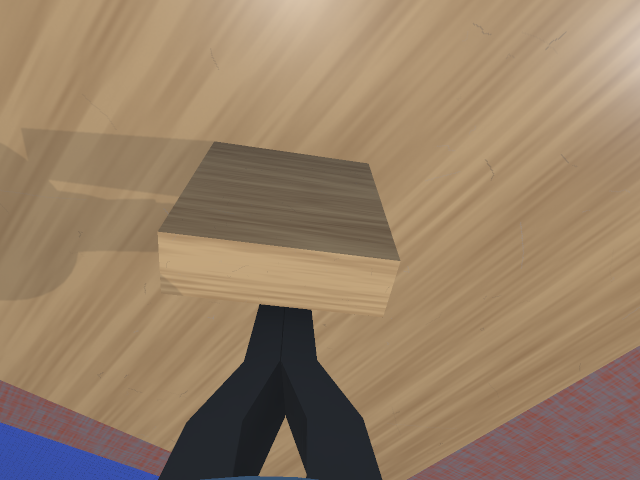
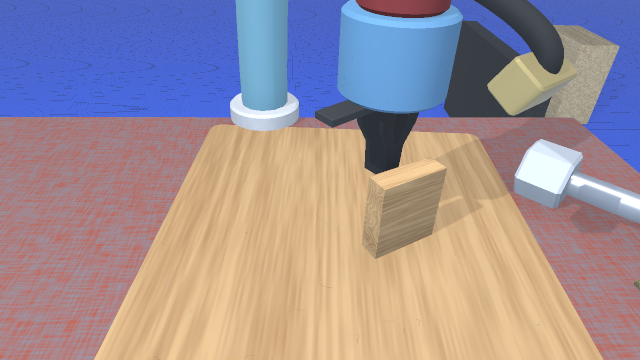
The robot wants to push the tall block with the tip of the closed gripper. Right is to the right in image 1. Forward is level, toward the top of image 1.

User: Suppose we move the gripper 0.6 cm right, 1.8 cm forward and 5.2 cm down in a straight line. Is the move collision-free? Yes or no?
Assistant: No
